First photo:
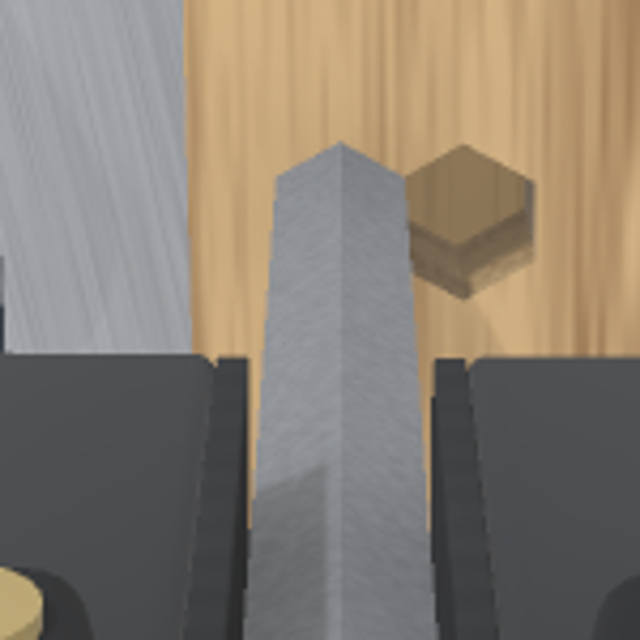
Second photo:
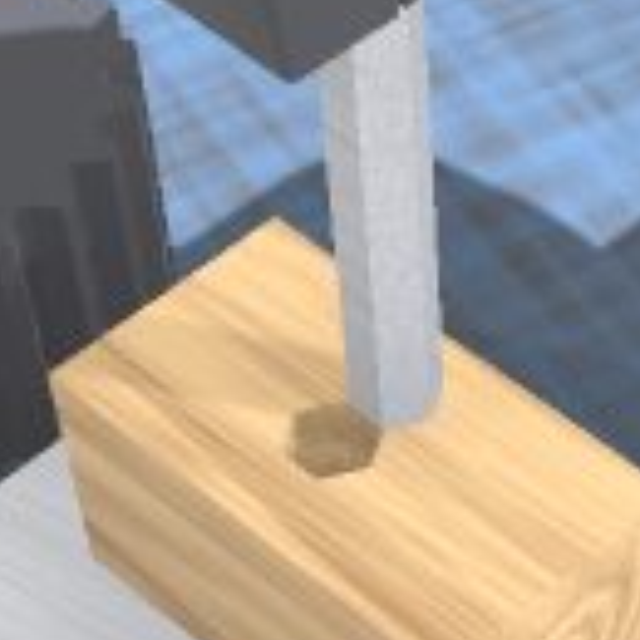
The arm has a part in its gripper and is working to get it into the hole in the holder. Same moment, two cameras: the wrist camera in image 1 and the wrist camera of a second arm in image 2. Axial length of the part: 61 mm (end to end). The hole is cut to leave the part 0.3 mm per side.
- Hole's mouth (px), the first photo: (463, 222)
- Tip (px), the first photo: (340, 209)
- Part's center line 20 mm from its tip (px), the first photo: (340, 378)
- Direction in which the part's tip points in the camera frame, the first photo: [0.00, -0.27, 0.96]
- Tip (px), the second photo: (397, 399)
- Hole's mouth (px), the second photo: (332, 439)
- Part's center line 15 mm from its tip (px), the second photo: (384, 227)
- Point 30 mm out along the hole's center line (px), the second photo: (291, 65)
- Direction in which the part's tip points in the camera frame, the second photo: [0.00, 0.55, 0.84]
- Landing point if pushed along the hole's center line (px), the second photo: (397, 401)
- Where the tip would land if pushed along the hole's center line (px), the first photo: (340, 208)
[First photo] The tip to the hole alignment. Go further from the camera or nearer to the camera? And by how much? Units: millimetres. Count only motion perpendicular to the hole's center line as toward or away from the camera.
1 mm further
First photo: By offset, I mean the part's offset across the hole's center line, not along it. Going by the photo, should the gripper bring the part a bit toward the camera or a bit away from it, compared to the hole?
A bit away from the camera, 1 mm.
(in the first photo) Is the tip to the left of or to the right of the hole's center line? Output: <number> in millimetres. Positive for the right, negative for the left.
-5
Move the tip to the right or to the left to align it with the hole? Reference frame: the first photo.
Right
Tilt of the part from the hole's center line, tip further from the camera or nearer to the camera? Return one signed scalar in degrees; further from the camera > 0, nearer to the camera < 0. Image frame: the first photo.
0
